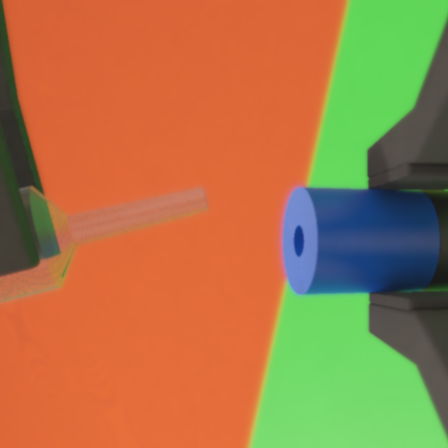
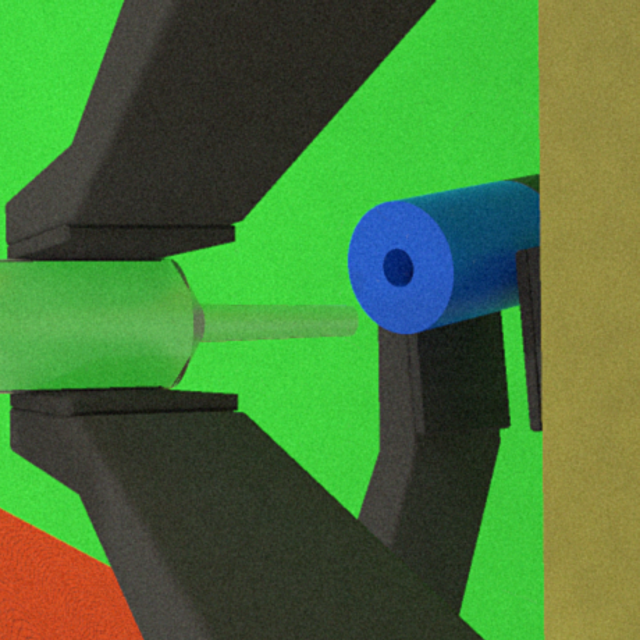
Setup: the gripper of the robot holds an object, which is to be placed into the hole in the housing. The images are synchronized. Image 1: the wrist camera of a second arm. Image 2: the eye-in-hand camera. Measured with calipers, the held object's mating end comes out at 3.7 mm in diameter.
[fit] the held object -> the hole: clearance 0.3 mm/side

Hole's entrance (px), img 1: (298, 241)
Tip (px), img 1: (206, 198)
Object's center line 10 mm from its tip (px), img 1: (124, 218)
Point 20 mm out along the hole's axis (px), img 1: (144, 241)
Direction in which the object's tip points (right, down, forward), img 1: [0.95, -0.25, 0.18]
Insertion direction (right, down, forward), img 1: [0.93, -0.01, 0.37]
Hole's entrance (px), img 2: (398, 268)
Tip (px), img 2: (350, 320)
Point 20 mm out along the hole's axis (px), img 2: (255, 300)
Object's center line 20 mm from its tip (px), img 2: (159, 323)
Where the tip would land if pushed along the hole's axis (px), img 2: (443, 297)
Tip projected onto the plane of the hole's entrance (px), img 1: (308, 200)
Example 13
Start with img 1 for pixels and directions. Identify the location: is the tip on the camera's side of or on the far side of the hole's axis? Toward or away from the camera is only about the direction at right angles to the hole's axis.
Camera's side
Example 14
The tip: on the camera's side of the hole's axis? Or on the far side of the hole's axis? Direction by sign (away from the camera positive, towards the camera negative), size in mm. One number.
-3.7
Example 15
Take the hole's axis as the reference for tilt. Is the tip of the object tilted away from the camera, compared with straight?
No
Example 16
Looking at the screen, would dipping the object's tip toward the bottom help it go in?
Yes
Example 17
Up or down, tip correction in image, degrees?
Down 15°
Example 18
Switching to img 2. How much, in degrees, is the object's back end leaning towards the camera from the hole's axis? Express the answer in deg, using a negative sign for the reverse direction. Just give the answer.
-14
